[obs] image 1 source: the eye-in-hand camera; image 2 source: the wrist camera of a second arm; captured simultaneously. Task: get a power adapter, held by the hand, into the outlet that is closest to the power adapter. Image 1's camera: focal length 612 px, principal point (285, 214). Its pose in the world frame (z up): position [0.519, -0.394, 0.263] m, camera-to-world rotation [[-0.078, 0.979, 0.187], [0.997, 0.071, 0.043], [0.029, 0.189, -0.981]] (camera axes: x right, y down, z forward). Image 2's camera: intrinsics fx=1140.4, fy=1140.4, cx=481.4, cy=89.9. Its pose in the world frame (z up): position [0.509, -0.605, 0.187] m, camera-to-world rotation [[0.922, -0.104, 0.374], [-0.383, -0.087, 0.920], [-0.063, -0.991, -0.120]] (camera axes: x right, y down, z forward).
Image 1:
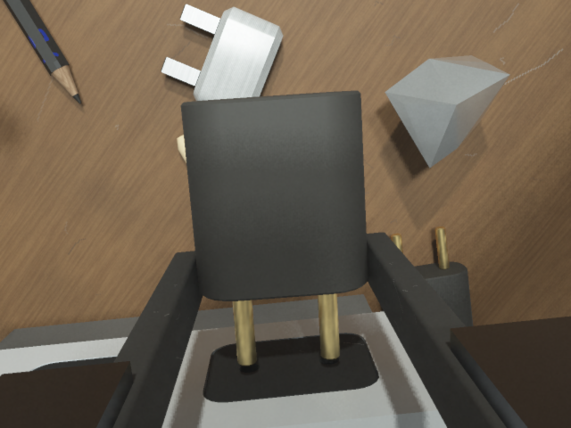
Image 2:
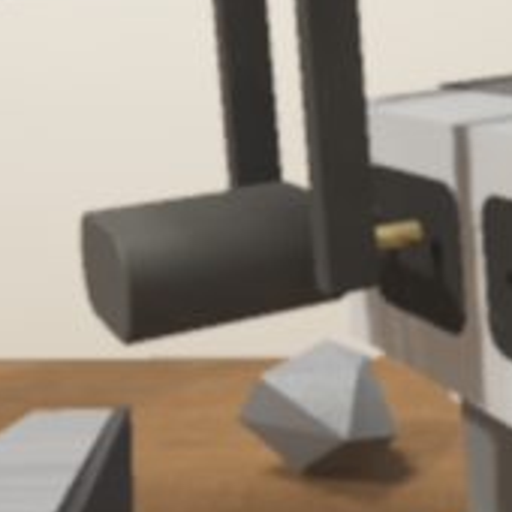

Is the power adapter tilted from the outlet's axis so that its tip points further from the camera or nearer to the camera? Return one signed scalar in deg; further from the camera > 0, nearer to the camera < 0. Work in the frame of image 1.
1
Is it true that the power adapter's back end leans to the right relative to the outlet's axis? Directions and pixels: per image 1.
Yes
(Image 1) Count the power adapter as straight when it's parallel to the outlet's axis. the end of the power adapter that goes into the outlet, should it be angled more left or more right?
right
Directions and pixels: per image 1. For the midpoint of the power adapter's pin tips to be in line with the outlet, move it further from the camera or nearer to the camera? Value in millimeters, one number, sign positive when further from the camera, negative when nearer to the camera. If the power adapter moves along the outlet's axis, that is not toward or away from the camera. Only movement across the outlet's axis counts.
5.4
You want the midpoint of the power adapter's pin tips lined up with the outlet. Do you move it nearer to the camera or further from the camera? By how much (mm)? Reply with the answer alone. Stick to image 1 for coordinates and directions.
5.4 mm further
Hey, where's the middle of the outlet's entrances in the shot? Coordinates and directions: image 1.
(289, 364)
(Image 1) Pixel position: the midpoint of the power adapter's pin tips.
(289, 359)
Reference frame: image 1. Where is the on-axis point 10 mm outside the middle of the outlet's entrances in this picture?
(285, 324)
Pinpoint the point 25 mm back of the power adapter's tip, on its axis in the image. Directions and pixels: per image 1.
(281, 254)
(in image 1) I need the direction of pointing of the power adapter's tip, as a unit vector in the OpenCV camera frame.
[0.07, 0.98, 0.20]
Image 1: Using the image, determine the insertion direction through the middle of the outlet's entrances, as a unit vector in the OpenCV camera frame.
[0.09, 0.98, 0.19]
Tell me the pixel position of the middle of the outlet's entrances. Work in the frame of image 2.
(413, 245)
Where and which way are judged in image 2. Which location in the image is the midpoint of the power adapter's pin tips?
(396, 223)
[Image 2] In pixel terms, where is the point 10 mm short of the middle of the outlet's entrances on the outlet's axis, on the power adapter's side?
(370, 255)
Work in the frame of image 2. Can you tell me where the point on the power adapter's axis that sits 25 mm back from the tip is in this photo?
(281, 243)
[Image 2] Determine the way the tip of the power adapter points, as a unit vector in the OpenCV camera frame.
[0.86, -0.10, 0.50]
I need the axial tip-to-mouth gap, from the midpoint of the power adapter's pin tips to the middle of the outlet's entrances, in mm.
3.5
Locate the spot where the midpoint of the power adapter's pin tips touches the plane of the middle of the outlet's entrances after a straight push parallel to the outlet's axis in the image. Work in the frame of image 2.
(411, 220)
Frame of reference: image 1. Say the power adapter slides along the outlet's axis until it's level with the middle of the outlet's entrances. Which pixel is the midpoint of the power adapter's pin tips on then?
(290, 374)
